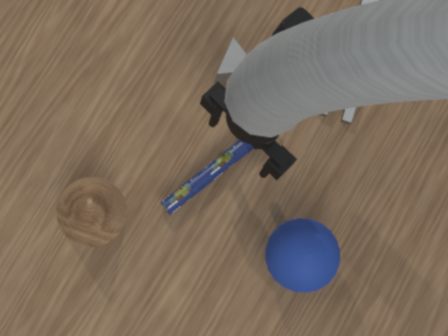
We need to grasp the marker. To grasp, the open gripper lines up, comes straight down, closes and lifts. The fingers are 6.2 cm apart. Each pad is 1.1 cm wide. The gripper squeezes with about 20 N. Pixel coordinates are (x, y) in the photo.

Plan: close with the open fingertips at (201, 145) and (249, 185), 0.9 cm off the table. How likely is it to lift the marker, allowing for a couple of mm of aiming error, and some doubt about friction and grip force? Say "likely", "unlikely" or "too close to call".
too close to call
